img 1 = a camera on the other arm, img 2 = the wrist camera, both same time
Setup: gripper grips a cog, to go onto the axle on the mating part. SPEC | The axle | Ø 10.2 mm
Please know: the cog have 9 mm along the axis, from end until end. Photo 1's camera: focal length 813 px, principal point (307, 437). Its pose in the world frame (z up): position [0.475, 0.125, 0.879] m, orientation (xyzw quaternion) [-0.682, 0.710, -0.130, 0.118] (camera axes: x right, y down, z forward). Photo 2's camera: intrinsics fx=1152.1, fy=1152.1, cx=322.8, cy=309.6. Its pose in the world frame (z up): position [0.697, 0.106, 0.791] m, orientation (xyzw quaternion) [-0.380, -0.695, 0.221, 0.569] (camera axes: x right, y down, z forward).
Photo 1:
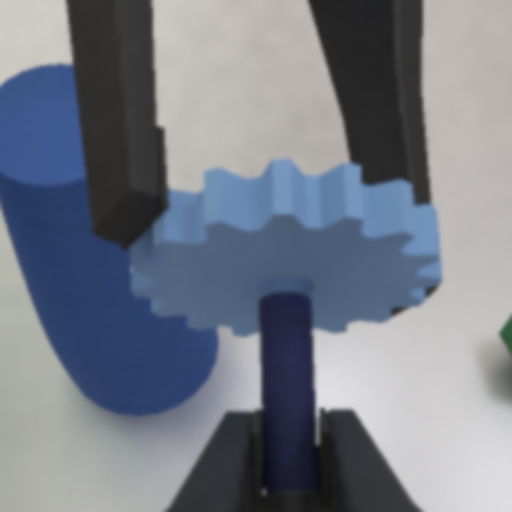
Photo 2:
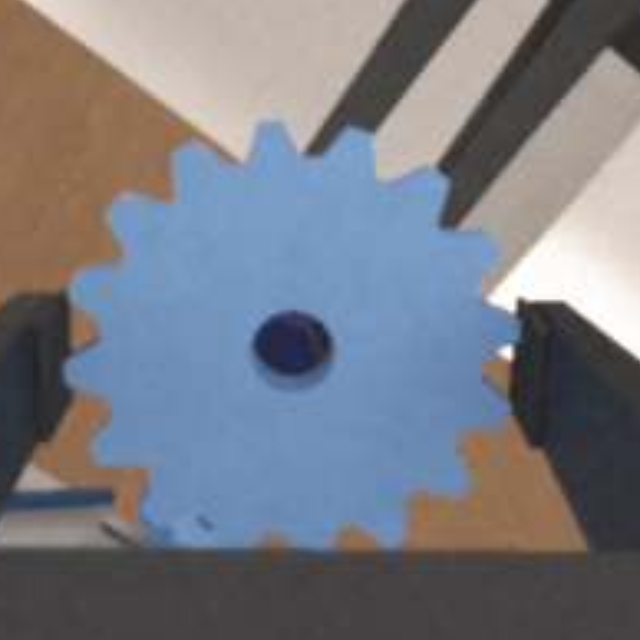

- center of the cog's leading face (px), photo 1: (287, 287)
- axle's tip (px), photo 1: (285, 302)
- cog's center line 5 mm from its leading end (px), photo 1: (286, 262)
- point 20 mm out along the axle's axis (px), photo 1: (281, 205)
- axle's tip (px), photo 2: (278, 359)
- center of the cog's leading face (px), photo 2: (292, 337)
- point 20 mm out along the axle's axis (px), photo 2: (276, 395)
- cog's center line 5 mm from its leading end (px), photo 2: (292, 345)
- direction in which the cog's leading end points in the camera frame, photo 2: [-0.02, -0.17, 0.99]
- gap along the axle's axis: 1 mm
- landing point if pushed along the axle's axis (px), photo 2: (292, 335)
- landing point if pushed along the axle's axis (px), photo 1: (287, 294)

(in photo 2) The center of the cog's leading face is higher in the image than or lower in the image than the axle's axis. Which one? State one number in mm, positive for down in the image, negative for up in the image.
-3

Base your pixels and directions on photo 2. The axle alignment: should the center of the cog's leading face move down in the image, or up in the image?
down

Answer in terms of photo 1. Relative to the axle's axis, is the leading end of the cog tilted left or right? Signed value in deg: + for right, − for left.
0

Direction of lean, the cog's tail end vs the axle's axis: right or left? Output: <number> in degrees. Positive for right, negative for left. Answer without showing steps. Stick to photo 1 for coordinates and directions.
0
